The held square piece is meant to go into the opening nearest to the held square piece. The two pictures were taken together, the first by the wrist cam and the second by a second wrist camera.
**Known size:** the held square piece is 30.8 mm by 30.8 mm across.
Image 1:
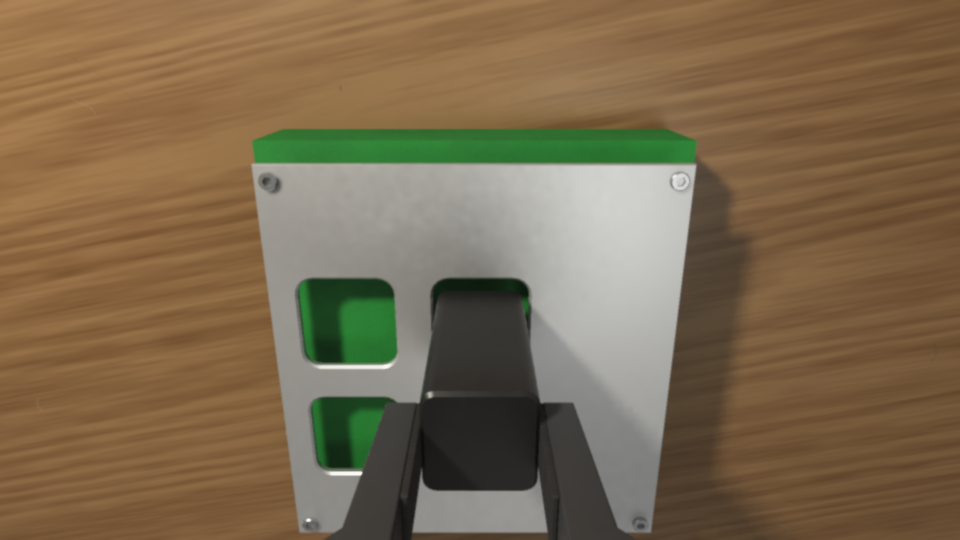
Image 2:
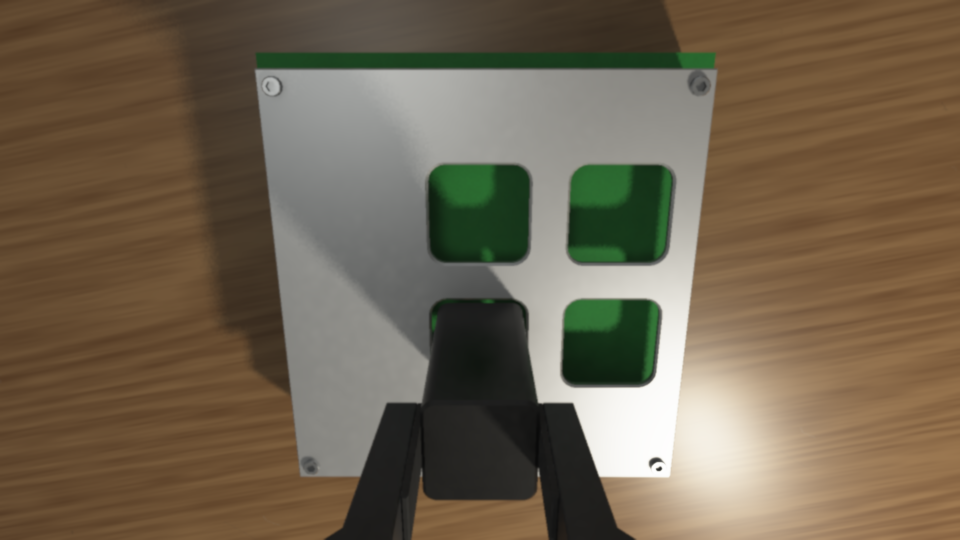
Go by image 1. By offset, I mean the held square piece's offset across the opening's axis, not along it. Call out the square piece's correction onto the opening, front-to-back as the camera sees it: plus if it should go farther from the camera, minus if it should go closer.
-2 mm
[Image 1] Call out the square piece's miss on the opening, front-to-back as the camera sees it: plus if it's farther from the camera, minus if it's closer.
+2 mm
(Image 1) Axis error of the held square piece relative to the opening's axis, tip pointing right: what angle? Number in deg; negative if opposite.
0
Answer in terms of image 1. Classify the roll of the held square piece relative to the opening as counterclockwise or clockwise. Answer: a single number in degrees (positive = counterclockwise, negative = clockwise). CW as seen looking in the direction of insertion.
0
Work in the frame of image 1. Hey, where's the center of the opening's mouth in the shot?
(480, 324)
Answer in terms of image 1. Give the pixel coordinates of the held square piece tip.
(479, 328)
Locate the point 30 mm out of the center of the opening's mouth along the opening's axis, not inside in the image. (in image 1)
(481, 364)
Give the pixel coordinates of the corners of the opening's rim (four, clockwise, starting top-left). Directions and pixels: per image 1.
(432, 279), (529, 279), (527, 366), (434, 366)
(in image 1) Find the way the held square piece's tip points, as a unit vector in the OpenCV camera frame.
[0.00, -0.34, 0.94]
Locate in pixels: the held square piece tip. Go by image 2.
(479, 340)
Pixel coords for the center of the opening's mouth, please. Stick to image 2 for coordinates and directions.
(479, 344)
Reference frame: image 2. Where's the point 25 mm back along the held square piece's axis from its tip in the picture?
(479, 372)
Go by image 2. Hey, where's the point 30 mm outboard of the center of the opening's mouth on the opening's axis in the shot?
(478, 383)
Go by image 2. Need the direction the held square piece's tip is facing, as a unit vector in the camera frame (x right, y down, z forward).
[0.00, -0.31, 0.95]
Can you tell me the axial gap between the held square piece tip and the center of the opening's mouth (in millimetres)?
0
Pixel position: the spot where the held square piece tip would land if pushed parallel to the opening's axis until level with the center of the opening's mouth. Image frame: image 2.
(479, 340)
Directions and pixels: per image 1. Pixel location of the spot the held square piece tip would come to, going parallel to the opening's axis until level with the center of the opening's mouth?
(479, 328)
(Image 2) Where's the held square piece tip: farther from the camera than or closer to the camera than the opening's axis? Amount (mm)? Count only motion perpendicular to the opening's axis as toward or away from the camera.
2 mm closer
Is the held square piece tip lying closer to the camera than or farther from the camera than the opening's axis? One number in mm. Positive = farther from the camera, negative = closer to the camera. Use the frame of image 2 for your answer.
-2
